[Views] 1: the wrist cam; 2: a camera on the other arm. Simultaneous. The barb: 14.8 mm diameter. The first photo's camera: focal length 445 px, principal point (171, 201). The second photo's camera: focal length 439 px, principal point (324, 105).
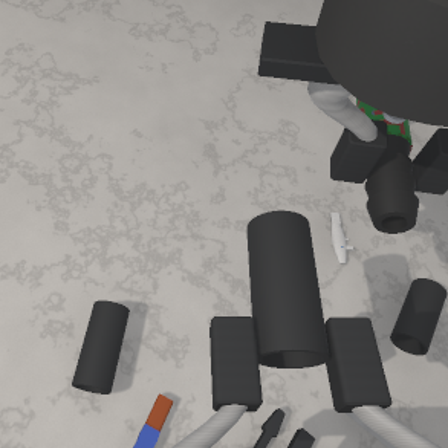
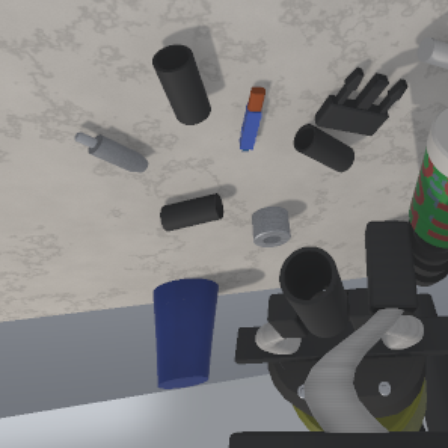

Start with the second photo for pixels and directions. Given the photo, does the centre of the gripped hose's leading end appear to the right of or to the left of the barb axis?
left
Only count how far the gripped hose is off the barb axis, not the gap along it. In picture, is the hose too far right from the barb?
No
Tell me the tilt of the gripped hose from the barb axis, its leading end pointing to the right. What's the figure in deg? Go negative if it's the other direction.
-8
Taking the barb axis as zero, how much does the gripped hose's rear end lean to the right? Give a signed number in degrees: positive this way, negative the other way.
8
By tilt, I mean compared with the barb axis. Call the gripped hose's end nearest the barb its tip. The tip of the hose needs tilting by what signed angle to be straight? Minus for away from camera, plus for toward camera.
-4°
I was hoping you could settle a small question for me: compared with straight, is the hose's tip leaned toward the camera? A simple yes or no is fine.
Yes
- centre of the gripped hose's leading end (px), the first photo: (277, 226)
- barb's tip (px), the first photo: (394, 223)
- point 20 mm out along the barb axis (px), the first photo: (401, 283)
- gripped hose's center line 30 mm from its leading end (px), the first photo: (287, 324)
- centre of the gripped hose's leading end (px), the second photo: (307, 274)
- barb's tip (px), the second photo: (421, 267)
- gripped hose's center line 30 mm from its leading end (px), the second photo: (322, 303)
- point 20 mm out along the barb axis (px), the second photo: (411, 291)
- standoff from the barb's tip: 7.1 mm
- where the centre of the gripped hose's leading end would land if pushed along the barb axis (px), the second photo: (307, 265)
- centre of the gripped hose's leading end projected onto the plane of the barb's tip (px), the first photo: (278, 207)
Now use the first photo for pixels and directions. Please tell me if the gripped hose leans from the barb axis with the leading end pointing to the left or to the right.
left
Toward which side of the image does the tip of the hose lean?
Left
